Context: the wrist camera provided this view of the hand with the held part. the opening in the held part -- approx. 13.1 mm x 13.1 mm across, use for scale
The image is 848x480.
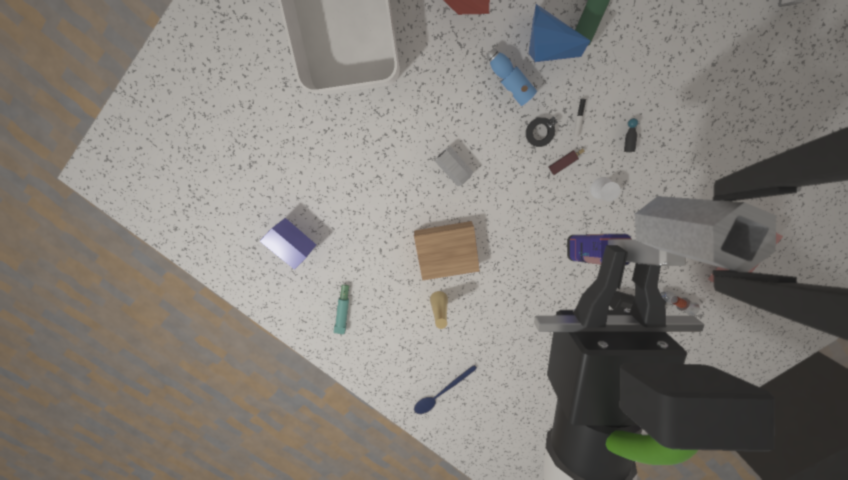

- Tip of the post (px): (675, 252)
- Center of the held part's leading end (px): (658, 223)
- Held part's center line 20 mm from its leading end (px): (692, 229)
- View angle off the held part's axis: 37 deg
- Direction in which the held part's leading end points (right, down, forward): [-0.04, -0.17, 0.98]
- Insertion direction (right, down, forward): [0.00, 0.00, 1.00]
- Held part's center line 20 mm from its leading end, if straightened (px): (691, 220)
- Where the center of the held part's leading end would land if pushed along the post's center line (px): (654, 223)

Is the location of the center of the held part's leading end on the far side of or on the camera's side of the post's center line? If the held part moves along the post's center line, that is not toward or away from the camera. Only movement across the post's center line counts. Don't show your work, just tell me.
Camera's side

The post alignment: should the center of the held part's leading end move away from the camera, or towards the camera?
Away

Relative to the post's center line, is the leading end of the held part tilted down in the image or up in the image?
Up

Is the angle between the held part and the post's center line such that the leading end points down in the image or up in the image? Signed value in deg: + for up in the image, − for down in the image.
+10

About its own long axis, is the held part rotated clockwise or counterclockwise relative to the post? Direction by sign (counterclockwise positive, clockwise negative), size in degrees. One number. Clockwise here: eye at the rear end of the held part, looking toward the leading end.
-21

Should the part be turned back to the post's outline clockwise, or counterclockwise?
counterclockwise

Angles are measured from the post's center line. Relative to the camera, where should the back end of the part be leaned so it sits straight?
Toward the camera

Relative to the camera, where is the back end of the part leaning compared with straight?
Away from the camera
